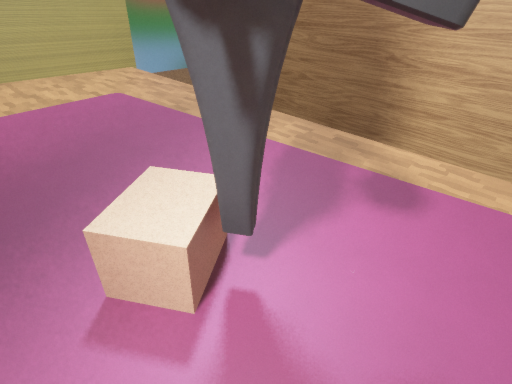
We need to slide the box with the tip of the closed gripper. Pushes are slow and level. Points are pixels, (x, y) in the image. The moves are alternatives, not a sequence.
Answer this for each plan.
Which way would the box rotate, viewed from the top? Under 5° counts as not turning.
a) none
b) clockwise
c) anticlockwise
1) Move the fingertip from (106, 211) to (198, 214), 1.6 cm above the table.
b
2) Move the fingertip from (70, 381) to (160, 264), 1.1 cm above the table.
a
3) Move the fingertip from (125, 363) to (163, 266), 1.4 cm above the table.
a
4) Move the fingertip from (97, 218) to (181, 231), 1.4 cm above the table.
b
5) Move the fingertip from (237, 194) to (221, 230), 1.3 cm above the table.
b
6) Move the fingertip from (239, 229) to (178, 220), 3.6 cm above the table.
a
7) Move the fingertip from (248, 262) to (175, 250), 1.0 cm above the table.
a
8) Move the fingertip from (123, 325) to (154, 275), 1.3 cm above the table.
a
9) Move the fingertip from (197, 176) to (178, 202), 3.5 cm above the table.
a
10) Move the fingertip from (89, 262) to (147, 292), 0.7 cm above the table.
c
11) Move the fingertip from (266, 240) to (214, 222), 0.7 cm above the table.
c
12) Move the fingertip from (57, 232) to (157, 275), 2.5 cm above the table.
c
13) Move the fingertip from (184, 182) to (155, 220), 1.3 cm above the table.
c
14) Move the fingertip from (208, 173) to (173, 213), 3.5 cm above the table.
a
